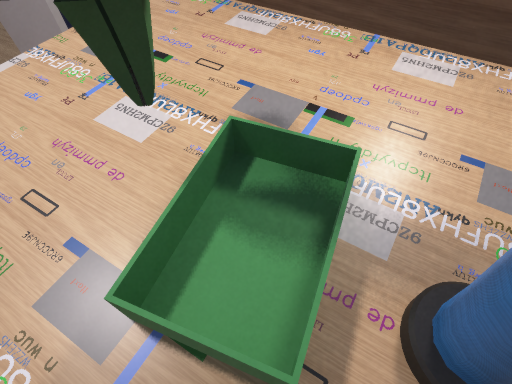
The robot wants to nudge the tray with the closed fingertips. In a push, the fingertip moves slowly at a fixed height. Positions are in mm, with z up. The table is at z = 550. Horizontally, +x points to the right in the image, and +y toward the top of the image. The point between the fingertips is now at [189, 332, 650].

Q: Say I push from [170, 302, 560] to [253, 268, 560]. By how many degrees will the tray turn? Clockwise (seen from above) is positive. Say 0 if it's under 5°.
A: 0
